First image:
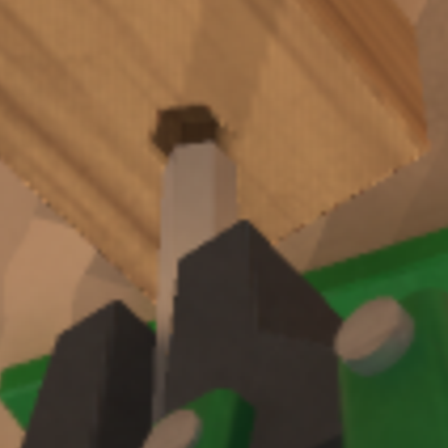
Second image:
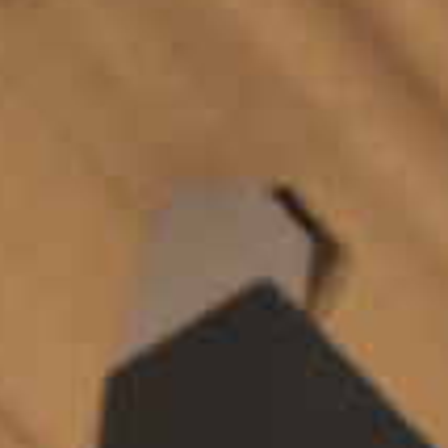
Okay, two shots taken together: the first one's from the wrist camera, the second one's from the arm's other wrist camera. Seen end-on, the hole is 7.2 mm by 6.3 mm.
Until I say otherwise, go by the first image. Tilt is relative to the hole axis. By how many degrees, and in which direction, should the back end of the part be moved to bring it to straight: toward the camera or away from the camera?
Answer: 4°, toward the camera
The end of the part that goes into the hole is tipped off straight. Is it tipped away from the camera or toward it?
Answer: toward
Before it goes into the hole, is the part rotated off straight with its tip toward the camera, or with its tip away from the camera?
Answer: It's rotated with its tip toward the camera.
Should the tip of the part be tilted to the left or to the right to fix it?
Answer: The tip should be tilted to the right.
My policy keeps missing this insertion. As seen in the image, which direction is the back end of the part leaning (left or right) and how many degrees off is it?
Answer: Right, 4 degrees
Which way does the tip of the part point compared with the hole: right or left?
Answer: Left
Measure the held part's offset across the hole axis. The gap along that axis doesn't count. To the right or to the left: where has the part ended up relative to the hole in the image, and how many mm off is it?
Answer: To the right, 1.2 mm
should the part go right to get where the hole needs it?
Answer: no
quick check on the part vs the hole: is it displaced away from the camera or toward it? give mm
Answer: away from the camera, 1.8 mm
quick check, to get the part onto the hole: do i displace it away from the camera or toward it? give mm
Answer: toward the camera, 1.8 mm
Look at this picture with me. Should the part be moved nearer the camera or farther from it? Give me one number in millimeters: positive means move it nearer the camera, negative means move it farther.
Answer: +1.8 mm
